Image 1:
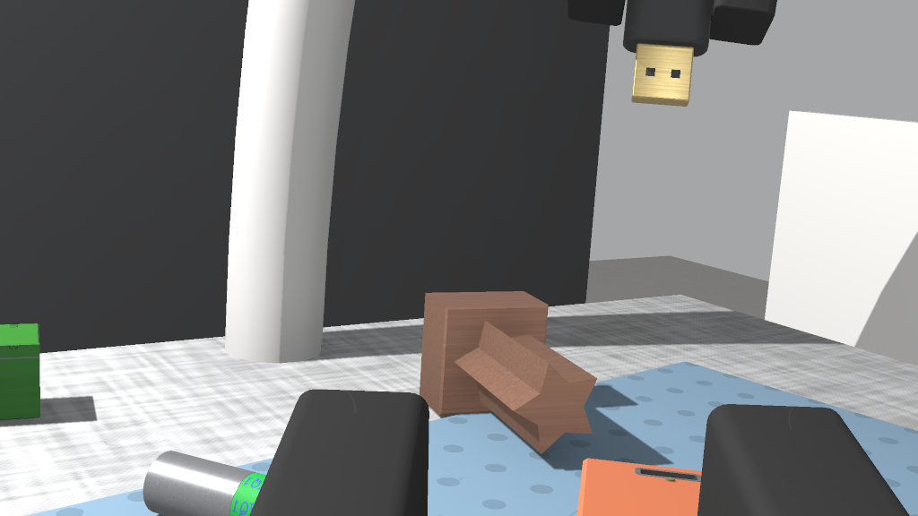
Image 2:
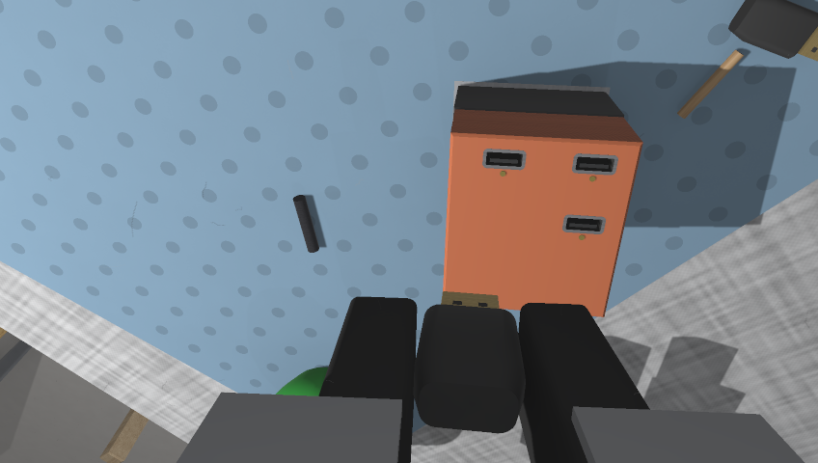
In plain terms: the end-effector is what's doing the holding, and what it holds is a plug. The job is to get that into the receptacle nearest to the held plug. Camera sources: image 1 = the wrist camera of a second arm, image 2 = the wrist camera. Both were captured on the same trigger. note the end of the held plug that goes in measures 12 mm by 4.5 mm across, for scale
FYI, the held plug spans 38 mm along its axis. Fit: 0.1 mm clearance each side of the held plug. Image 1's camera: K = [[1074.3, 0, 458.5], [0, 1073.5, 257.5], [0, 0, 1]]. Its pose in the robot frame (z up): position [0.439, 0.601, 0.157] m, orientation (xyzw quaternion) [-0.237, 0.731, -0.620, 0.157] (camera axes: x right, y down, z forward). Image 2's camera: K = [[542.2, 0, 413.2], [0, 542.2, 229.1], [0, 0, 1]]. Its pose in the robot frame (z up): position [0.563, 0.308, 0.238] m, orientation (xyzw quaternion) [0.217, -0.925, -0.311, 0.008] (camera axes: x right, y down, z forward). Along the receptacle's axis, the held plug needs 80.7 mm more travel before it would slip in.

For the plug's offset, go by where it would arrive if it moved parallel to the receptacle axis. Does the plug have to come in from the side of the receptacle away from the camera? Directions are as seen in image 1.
No

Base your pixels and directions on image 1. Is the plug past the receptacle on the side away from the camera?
No

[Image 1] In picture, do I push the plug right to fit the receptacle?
Yes

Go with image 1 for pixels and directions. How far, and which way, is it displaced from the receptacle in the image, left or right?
9 mm left

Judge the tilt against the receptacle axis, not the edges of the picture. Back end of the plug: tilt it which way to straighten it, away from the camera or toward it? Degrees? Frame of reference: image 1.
Toward the camera, 10.9°

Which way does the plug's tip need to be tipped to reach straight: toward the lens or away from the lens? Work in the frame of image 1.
Away from the lens, by 10.9°.
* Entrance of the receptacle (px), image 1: (668, 474)
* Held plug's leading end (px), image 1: (659, 101)
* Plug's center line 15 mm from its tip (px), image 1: (666, 34)
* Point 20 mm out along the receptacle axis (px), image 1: (677, 384)
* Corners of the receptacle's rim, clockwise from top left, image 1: (640, 468), (696, 475), (698, 480), (640, 474)
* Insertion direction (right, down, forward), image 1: [-0.08, 1.00, 0.05]
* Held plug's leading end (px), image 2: (469, 302)
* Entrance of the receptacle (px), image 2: (504, 159)
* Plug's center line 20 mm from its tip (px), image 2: (468, 347)
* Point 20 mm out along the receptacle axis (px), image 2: (505, 181)
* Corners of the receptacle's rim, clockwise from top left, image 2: (486, 151), (523, 153), (521, 166), (485, 164)
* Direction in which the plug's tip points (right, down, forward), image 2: [0.10, -0.29, 0.95]
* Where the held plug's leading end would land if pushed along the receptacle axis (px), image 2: (475, 167)
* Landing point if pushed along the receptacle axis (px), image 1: (625, 473)

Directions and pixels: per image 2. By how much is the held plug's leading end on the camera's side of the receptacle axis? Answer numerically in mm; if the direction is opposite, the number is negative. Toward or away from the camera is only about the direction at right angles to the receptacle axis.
-3

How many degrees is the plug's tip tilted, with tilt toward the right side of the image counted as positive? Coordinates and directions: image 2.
-1.5°
